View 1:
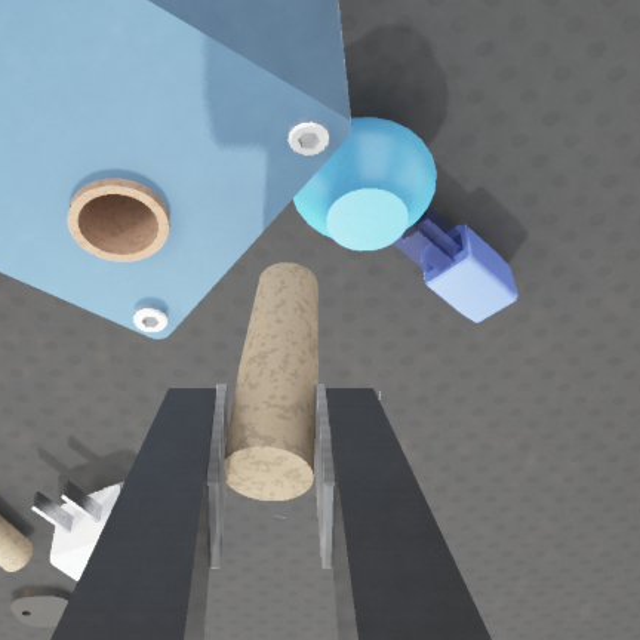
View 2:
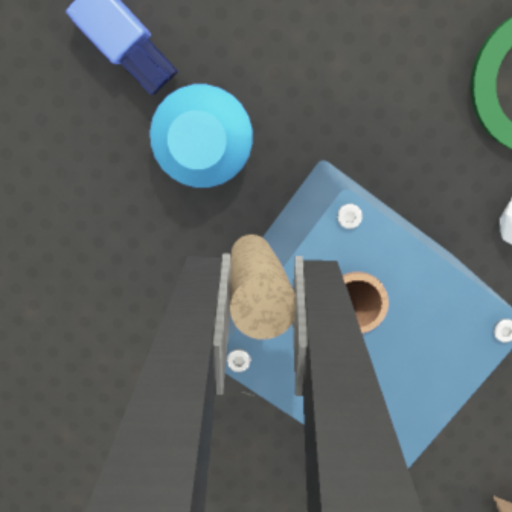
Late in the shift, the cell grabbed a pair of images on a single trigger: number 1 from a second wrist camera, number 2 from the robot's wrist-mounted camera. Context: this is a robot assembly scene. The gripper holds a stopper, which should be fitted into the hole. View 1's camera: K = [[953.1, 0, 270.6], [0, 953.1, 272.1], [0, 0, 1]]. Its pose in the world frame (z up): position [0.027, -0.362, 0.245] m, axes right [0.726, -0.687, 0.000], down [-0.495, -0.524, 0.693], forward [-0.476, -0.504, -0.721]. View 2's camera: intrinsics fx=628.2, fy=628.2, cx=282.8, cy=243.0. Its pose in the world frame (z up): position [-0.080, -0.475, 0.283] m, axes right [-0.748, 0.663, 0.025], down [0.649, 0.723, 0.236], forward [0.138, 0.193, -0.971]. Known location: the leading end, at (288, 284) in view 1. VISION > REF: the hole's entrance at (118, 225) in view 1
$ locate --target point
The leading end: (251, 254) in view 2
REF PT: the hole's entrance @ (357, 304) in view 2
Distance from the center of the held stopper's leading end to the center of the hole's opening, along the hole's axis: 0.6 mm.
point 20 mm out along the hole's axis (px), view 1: (102, 313)
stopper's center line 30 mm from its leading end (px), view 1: (273, 422)
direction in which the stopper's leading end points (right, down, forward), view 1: [0.09, -0.68, 0.73]
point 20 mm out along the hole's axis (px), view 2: (369, 332)
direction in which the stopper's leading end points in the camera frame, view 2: [-0.11, -0.25, 0.96]
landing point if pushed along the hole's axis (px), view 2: (251, 253)
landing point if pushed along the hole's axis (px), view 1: (288, 281)

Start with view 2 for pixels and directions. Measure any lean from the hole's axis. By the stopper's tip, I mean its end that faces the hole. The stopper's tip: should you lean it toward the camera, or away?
away

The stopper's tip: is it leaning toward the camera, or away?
toward

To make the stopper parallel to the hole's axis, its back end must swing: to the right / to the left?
left

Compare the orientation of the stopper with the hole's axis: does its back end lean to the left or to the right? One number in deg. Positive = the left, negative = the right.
-5

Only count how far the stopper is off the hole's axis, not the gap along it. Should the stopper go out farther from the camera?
Yes

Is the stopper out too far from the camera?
No

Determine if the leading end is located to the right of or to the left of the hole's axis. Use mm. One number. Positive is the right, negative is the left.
-24.3

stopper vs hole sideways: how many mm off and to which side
24.3 mm, left

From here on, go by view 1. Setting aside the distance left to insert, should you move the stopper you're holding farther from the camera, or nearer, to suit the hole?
Nearer

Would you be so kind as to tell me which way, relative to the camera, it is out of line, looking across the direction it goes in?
Away from the camera
